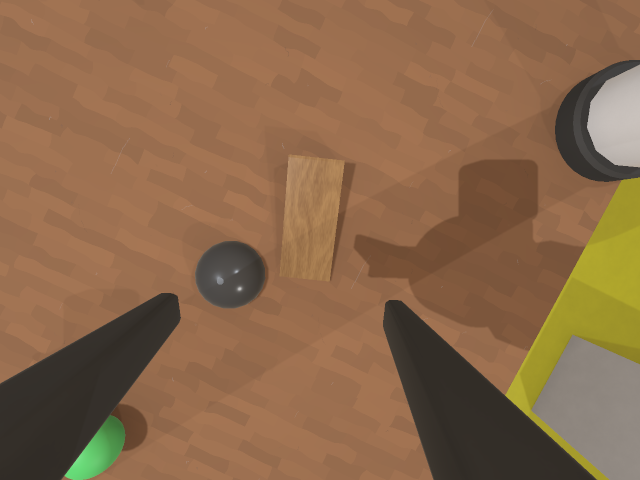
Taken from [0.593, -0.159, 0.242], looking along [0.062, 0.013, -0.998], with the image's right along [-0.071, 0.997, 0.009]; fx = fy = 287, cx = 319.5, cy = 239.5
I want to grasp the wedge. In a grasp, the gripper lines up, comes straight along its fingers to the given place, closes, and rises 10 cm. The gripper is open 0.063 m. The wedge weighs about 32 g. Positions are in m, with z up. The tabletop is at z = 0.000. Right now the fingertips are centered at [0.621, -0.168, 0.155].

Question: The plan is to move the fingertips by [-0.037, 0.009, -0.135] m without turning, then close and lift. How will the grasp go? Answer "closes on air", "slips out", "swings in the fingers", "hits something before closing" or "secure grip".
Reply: closes on air

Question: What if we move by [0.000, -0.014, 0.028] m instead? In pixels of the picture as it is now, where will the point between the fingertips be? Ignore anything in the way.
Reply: [196, 348]

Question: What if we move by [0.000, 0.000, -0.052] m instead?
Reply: [295, 277]
